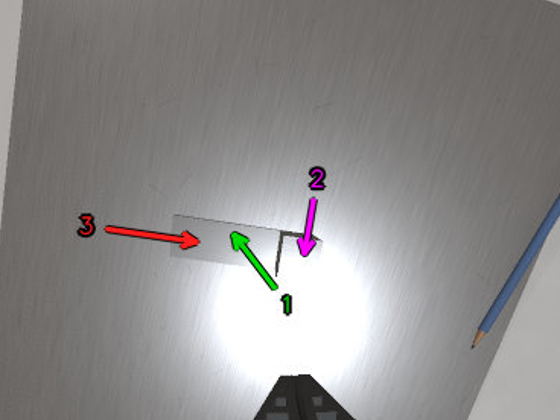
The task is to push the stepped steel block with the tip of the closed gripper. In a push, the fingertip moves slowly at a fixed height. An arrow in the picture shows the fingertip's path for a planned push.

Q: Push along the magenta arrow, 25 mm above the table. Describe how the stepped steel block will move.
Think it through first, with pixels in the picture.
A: The push goes from (313, 200) to (304, 253).
In the picture, it goes mostly down.
The center of mass is at (268, 251).
The push's line passes right of the center of mass.
Pushing down, right of the center of mass, turns it clockwise.
Answer: It slides, and turns clockwise by about 35° (seen from above).
